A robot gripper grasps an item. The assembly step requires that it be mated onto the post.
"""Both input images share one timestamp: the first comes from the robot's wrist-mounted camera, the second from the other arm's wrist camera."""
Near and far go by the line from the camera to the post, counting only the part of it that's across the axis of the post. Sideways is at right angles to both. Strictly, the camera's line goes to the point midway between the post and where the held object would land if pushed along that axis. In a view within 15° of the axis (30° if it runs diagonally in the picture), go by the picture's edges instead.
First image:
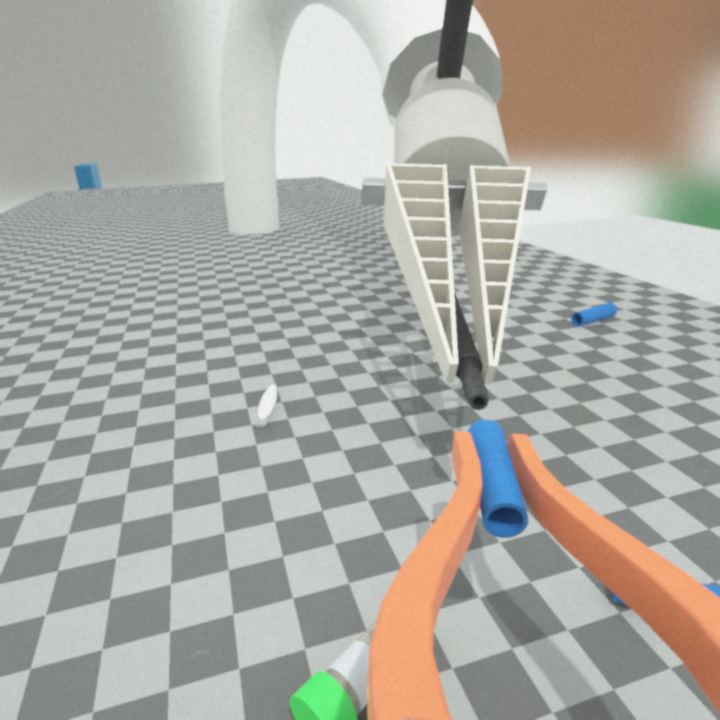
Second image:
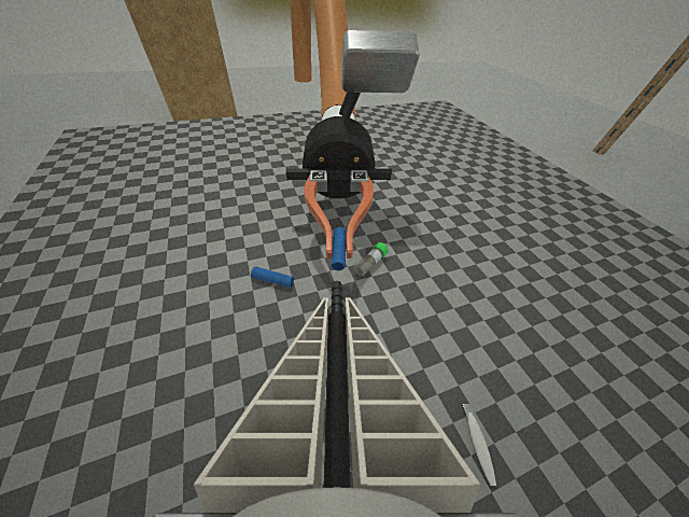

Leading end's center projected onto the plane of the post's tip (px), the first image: (476, 405)
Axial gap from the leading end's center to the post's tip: 17.0 mm
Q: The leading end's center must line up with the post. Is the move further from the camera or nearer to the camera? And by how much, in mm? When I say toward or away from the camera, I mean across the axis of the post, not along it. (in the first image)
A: Nearer, 1.1 mm
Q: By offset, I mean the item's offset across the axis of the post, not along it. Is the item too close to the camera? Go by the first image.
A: No.
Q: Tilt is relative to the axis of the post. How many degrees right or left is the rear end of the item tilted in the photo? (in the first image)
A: 2° left.
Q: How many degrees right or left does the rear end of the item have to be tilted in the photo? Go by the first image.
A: 2° right.
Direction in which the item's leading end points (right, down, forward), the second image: [-0.05, 0.76, -0.65]
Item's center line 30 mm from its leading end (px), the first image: (500, 497)
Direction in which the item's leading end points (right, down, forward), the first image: [0.09, -0.41, 0.91]
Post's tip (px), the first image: (478, 402)
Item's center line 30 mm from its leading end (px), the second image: (339, 238)
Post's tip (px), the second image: (337, 283)
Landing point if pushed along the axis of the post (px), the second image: (338, 284)
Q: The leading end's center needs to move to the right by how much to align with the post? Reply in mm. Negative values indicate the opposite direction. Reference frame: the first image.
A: 1.3
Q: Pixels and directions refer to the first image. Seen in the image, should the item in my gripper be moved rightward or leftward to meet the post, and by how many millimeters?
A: Rightward, 1.3 mm
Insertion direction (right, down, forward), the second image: [0.00, 0.75, -0.66]
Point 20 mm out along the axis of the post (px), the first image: (489, 435)
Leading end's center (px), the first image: (484, 434)
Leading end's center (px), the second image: (338, 266)
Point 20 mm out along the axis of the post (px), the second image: (337, 262)
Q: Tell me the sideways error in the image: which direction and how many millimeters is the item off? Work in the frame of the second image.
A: Right, 0.8 mm
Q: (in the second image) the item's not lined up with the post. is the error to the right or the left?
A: to the right
